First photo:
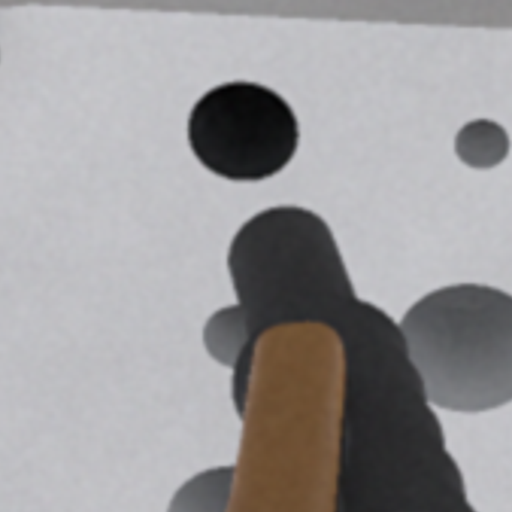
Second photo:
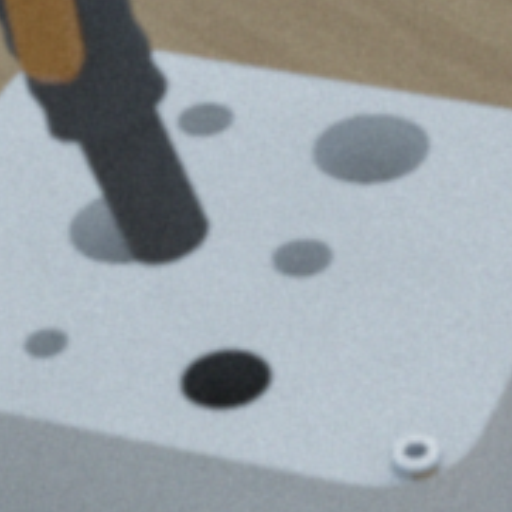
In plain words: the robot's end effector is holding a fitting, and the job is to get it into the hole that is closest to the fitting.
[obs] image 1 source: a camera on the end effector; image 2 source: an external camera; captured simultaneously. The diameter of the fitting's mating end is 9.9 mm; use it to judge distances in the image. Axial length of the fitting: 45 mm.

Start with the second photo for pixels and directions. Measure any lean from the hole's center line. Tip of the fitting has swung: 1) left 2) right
2
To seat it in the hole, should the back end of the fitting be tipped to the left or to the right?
right
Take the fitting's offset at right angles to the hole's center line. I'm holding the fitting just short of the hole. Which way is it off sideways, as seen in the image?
Left.
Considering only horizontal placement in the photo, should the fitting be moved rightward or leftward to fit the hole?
It should be moved rightward.
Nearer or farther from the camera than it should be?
farther
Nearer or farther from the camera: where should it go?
nearer
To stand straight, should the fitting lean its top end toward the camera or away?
toward
